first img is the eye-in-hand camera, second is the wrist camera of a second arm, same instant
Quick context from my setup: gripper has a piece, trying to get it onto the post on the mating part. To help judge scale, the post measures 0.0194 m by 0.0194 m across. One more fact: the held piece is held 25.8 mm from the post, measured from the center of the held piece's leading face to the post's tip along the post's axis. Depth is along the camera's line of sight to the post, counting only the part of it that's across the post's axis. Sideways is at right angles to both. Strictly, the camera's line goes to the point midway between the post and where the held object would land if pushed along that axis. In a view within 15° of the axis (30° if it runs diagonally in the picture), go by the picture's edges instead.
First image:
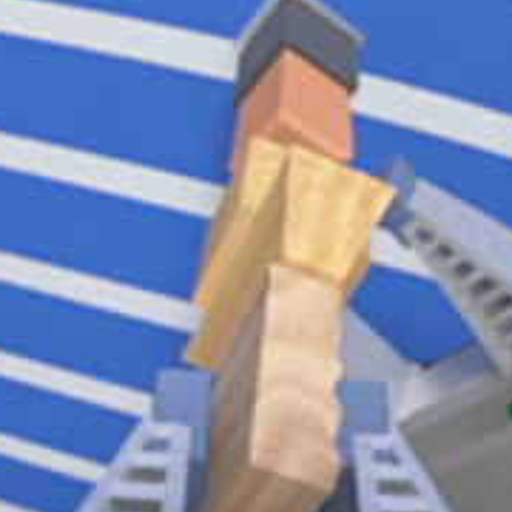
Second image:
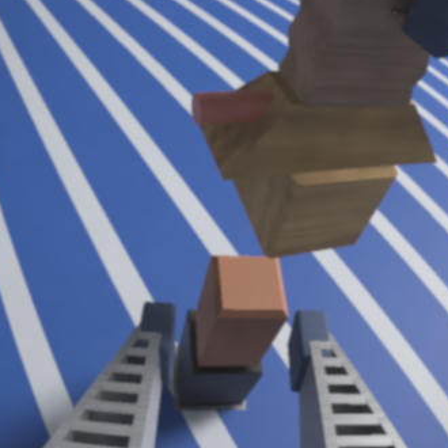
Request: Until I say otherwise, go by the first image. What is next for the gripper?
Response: Roll the piece 13° clockwise, as seen from its tail end. Shift the piece 6.1 mm away from the camera. Then guide it straight on.

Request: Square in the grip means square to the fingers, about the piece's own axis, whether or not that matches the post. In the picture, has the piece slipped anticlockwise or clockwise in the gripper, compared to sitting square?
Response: clockwise

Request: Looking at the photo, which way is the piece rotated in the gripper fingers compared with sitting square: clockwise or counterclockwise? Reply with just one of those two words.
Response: clockwise
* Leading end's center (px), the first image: (286, 207)
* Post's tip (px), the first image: (290, 167)
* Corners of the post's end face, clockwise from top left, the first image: (281, 120), (342, 161), (297, 210), (238, 172)
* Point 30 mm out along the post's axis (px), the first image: (284, 246)
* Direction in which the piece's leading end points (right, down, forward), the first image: [0.18, -0.64, 0.75]
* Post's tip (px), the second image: (250, 282)
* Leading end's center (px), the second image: (294, 210)
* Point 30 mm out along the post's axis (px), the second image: (280, 209)
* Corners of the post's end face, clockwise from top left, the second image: (218, 256), (275, 258), (283, 309), (223, 309)
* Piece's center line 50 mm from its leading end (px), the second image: (372, 16)
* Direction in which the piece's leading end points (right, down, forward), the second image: [-0.07, 0.54, 0.84]
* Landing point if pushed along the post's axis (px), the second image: (266, 272)
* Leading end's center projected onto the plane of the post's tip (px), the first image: (290, 142)

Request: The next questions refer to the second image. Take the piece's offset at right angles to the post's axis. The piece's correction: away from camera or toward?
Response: Toward the camera.
